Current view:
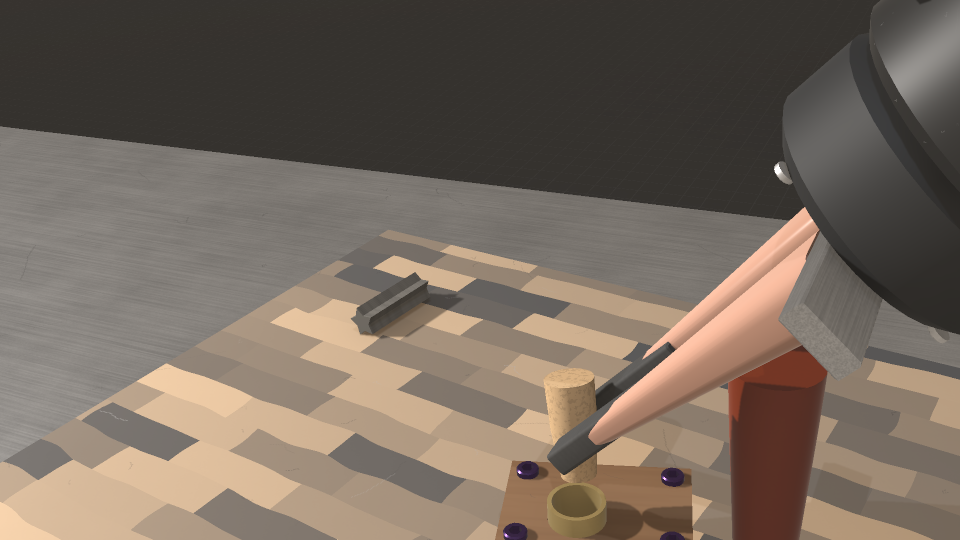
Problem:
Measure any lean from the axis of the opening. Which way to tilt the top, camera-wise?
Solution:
Toward the camera.
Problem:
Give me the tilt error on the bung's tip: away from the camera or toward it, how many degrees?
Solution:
Toward the camera, 11°
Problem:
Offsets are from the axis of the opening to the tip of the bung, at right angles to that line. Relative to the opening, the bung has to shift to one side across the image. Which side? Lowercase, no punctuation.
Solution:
left
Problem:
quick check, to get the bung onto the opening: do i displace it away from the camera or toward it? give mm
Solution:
toward the camera, 2.0 mm
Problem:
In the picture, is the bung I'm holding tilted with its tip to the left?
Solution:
No
